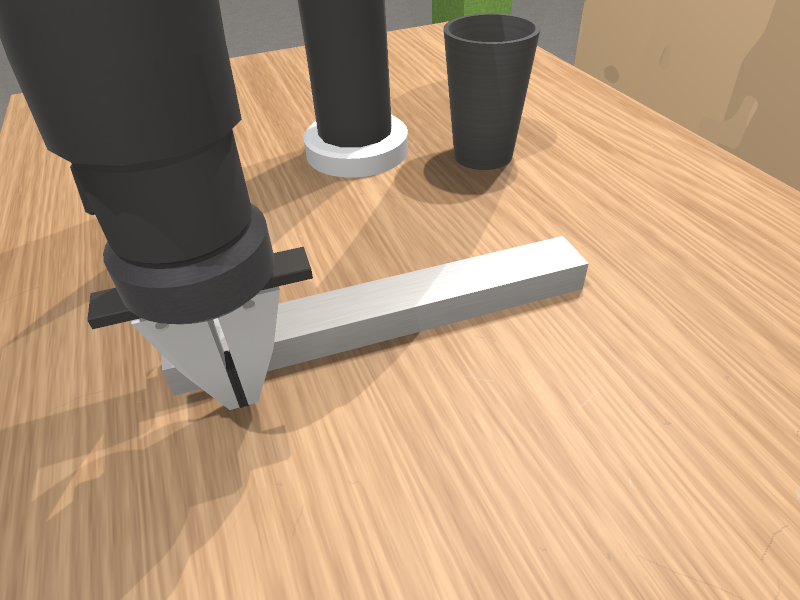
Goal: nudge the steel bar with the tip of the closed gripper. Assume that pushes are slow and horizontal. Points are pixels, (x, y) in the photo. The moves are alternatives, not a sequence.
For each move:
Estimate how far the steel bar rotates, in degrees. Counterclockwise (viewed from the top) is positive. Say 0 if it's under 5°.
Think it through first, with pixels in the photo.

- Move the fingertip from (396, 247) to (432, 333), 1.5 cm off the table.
Center of mass: (385, 308)
Looking along the push, its line passes 1.9 cm left of the center of mass.
Pushing on the left turns it clockwise.
Answer: -24

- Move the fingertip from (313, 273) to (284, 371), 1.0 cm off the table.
Center of mass: (385, 308)
Looking along the push, its line passes 4.9 cm right of the center of mass.
Pushing on the right turns it counterclockwise.
Answer: 20

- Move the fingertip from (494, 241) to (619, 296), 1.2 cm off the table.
Center of mass: (385, 308)
Looking along the push, its line passes 9.2 cm left of the center of mass.
Pushing on the left turns it clockwise.
Answer: -20
